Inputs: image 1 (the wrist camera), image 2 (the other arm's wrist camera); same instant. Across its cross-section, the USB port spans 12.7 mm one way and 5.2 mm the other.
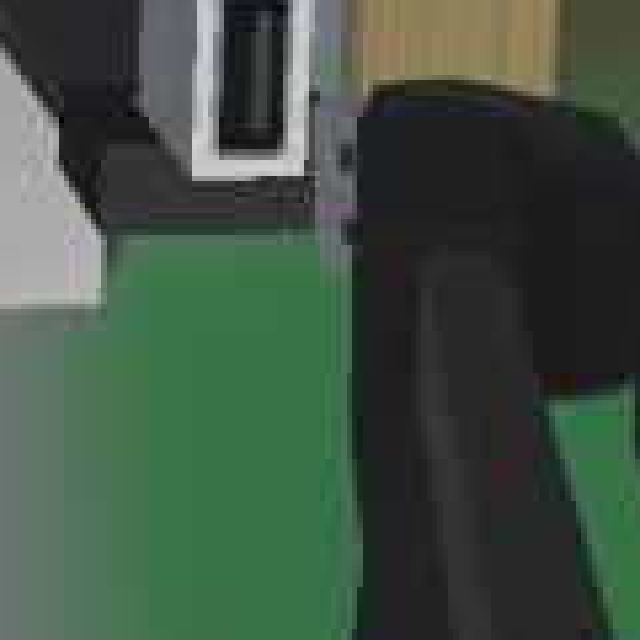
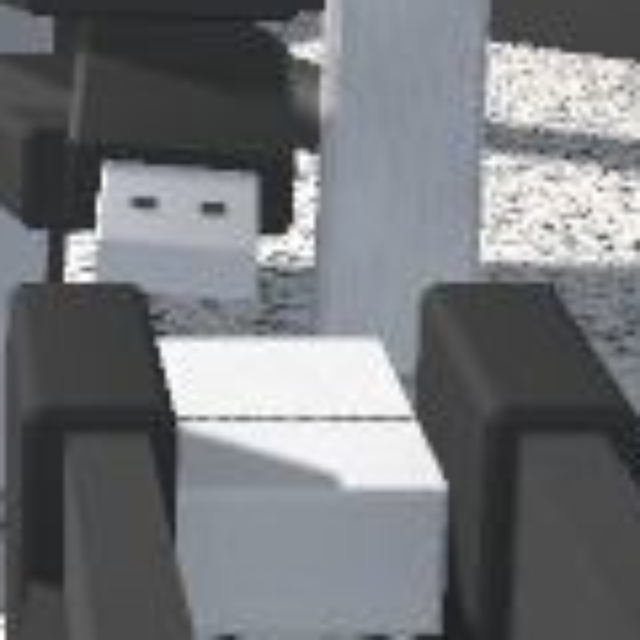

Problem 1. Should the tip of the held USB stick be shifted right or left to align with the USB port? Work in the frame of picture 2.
right
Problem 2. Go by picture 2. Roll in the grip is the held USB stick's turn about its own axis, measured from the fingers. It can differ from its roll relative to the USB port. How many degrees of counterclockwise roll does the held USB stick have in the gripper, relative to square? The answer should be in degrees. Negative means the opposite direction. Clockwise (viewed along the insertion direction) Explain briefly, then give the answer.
Across its leading end, its midline runs from (93, 264) to (257, 278)
Square in the fingers, that would run from (93, 268) to (257, 275)
So it's rolled about 3° counterclockwise
=> 3
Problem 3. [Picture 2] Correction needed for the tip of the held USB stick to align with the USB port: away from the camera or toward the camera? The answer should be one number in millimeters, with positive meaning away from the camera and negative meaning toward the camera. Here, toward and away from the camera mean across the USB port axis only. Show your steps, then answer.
Leading end at (175, 271), USB port at (251, 404)
Gap along the axis ≈ 19.8 mm
Pushed straight in, it lands at (205, 374)
Its miss has a component of 41.1 px toward the camera
Scale that way ≈ 14.09 px/mm
Offset = 41.1 / 14.09 = 2.9 mm
=> 2.9
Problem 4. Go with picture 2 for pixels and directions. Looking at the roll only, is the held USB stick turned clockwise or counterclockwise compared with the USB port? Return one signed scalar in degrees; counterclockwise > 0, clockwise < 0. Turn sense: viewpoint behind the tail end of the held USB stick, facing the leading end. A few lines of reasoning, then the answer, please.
Across its leading end, its midline runs from (93, 264) to (257, 278)
Matched to the USB port, that would run from (93, 267) to (257, 276)
So it's rolled about 2° counterclockwise
=> 2
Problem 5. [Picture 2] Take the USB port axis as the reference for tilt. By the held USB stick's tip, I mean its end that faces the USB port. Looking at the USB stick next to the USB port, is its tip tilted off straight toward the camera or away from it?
Its tip is tilted off away from the camera.
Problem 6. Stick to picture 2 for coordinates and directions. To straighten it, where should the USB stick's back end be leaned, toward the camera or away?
It should be leaned away from the camera.
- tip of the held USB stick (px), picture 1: (340, 180)
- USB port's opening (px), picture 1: (252, 74)
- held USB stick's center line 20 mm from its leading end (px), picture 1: (475, 226)
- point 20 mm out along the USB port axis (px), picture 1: (314, 139)
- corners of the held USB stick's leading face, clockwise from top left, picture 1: (309, 100), (365, 95), (370, 259), (314, 266)
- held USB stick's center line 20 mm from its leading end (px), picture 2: (179, 141)
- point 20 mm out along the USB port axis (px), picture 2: (216, 297)
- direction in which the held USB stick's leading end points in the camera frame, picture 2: [-0.11, 0.38, -0.92]
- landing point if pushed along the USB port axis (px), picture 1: (276, 112)
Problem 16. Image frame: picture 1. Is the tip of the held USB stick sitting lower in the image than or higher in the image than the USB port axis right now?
lower
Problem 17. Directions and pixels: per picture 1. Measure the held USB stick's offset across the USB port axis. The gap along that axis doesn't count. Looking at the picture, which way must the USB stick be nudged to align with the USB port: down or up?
Up
